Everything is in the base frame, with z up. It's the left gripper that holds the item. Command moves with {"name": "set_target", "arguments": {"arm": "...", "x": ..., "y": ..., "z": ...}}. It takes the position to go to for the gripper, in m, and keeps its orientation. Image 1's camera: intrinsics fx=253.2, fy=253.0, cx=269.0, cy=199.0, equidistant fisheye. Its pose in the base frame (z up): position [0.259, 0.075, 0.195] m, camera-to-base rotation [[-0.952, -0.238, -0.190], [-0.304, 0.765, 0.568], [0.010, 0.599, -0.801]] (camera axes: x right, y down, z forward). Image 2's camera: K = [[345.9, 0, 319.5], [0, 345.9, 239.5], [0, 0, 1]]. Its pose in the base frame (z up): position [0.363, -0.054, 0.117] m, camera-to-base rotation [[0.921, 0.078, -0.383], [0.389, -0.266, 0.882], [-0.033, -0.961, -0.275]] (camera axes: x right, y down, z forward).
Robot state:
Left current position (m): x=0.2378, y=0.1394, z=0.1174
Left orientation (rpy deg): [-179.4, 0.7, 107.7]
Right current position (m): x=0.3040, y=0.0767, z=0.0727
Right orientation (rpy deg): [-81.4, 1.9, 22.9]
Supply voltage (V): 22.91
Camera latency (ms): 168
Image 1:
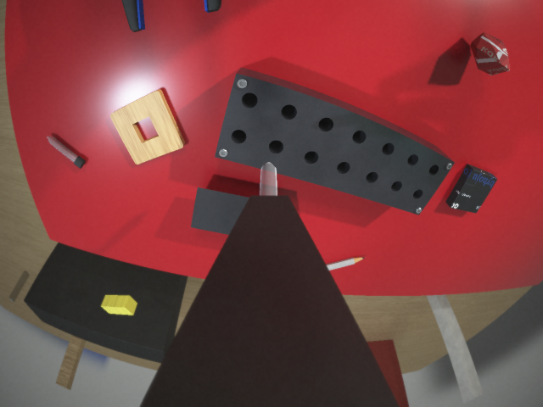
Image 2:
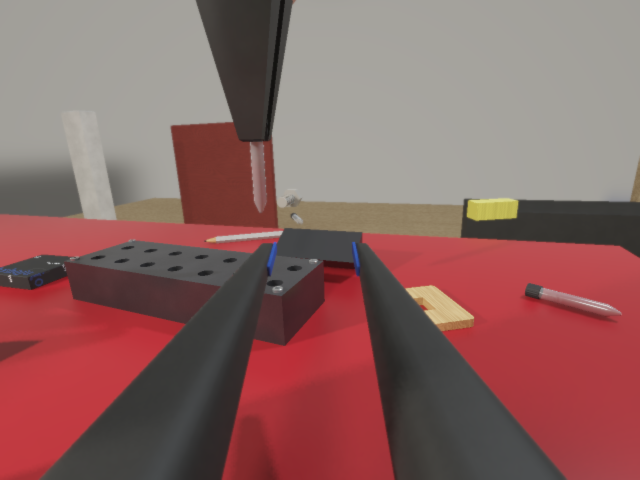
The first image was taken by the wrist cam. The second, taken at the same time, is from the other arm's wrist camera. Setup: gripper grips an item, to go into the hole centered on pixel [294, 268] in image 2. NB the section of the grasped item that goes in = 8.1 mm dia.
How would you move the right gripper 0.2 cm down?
{"name": "set_target", "arguments": {"arm": "right", "x": 0.3040, "y": 0.0767, "z": 0.0707}}
